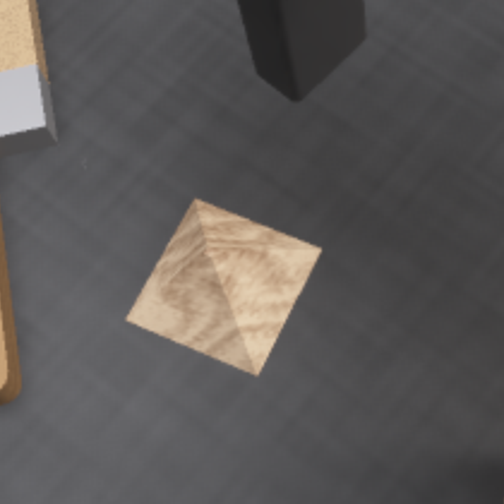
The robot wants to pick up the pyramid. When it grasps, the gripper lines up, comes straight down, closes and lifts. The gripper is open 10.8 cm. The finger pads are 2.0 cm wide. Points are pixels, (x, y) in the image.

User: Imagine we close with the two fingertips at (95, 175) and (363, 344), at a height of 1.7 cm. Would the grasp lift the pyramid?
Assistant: No
